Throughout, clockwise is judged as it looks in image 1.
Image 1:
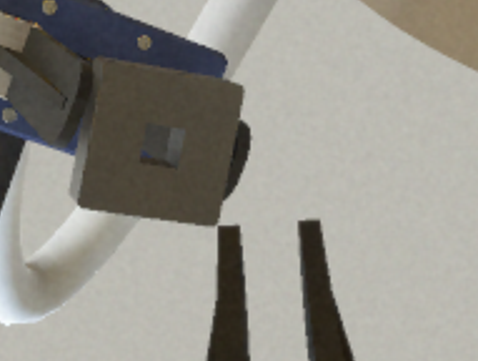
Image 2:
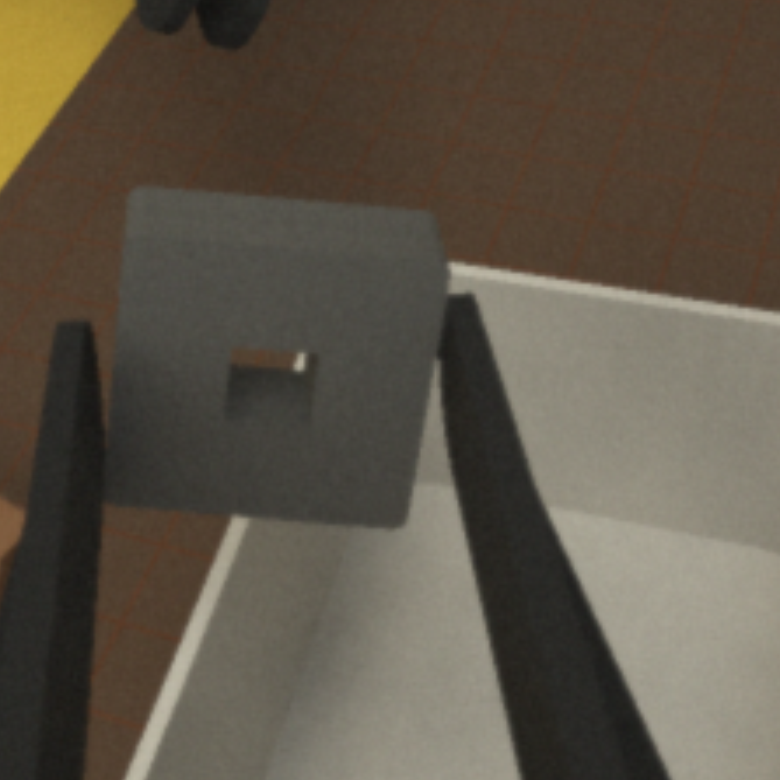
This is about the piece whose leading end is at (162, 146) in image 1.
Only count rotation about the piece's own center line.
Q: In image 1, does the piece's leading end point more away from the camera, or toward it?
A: toward

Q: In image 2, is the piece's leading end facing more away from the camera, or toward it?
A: away

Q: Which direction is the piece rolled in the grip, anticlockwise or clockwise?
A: anticlockwise
